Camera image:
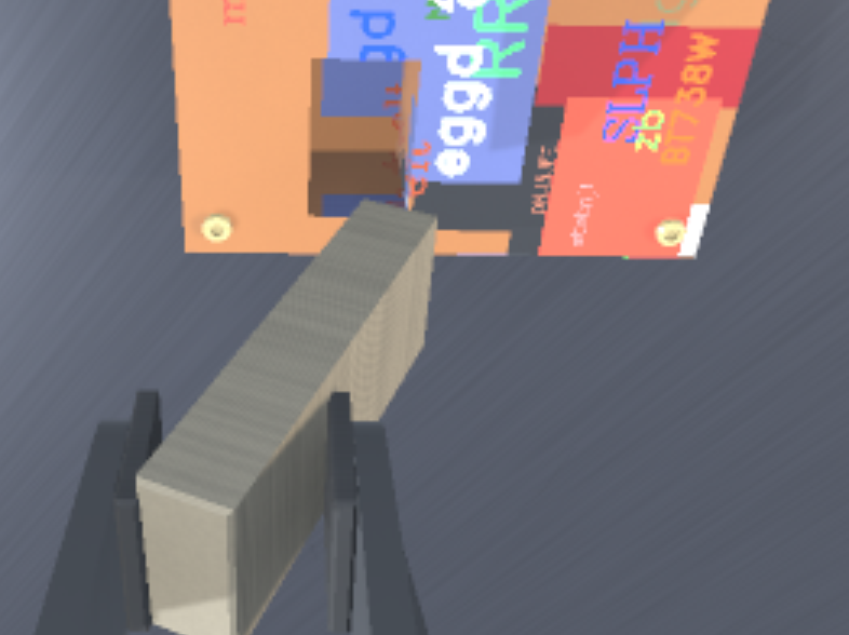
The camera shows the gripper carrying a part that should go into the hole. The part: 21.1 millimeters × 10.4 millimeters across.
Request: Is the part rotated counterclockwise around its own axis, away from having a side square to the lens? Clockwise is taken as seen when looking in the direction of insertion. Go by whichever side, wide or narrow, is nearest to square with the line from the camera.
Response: Yes
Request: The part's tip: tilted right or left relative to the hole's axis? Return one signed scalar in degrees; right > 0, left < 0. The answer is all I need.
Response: 24
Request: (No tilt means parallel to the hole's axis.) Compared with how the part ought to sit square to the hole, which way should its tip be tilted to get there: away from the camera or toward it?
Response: Toward it
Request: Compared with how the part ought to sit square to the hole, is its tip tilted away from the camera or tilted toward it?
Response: Away from the camera
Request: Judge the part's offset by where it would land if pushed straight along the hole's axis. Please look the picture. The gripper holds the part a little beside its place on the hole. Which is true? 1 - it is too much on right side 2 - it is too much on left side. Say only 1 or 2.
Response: 1
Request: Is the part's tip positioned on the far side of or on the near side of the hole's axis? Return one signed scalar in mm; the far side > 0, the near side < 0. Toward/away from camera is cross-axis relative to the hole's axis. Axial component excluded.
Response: 7
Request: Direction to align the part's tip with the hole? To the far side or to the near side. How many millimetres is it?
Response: Near side, 7 mm
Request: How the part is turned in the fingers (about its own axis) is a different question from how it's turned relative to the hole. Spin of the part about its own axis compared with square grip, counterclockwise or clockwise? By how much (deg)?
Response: 0 degrees
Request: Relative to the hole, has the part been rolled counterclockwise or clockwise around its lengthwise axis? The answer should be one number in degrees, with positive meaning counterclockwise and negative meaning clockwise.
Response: 0
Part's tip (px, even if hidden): (396, 272)
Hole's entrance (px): (361, 142)
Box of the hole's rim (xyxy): [307, 58, 421, 217]
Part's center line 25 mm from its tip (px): (325, 374)
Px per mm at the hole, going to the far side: 5.9
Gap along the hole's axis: 25 mm
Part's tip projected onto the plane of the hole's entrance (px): (384, 181)
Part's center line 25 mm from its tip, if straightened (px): (411, 390)
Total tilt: 25 degrees
